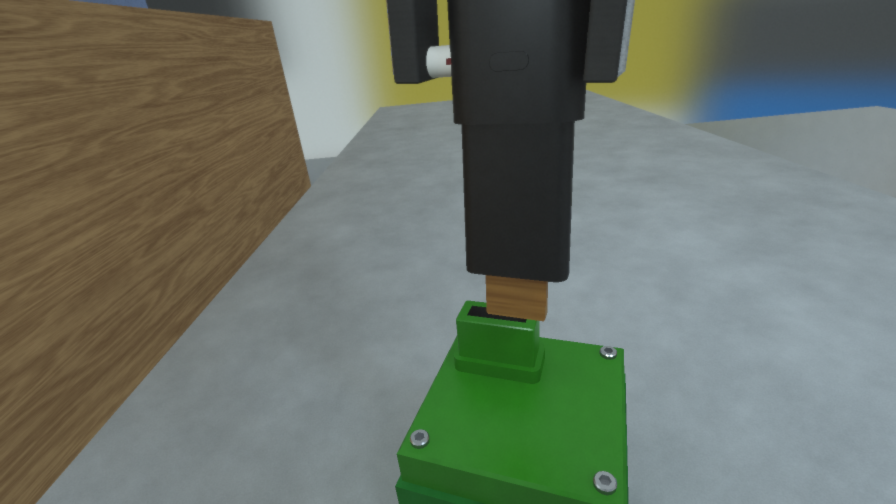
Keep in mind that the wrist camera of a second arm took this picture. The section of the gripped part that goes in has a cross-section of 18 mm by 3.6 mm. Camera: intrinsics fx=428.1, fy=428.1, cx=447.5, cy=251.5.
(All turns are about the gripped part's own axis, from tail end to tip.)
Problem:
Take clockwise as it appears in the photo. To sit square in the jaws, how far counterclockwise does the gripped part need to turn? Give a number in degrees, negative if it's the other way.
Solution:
+1.5
